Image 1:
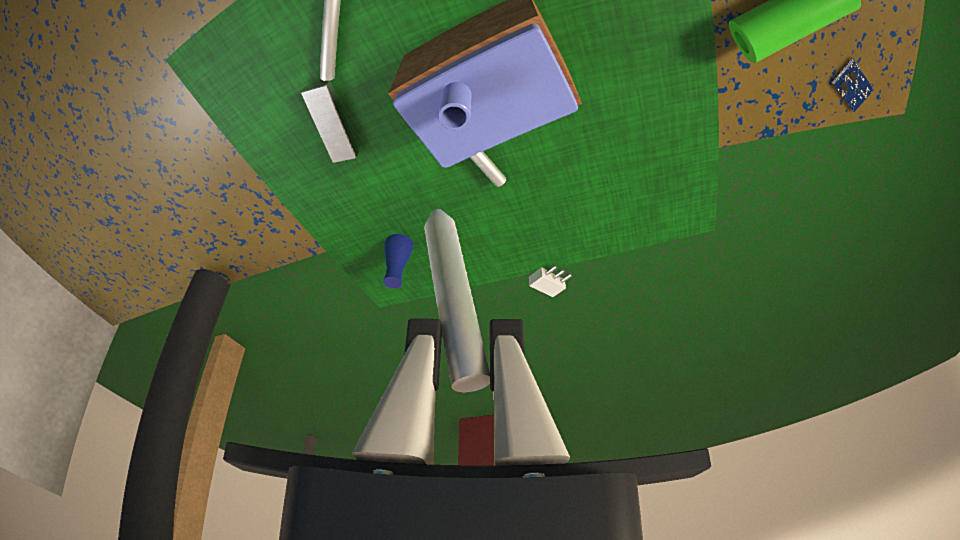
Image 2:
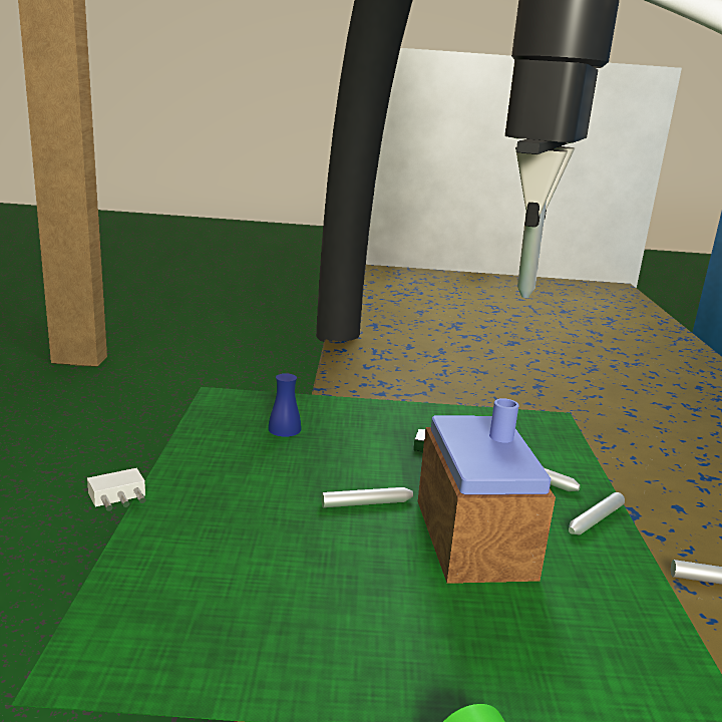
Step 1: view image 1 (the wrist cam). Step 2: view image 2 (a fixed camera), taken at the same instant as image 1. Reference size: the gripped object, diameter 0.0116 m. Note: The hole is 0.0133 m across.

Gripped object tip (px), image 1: (437, 214)
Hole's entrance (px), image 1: (454, 117)
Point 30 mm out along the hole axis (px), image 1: (450, 148)
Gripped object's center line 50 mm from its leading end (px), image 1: (458, 321)
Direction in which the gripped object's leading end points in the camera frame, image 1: [-0.20, -0.76, 0.62]
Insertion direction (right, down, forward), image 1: [0.01, -0.77, 0.63]
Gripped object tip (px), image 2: (525, 296)
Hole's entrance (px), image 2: (506, 403)
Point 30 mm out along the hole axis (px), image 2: (512, 363)
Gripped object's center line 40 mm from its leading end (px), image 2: (532, 239)
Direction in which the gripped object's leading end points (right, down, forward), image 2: [0.01, 0.85, 0.53]
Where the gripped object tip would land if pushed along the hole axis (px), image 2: (509, 402)
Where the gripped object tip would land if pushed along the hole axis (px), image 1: (449, 115)
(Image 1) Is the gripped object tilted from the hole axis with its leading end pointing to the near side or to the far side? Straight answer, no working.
Far side
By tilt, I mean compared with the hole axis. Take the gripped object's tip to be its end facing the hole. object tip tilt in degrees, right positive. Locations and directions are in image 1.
-12
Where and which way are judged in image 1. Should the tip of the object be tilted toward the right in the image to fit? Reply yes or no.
yes
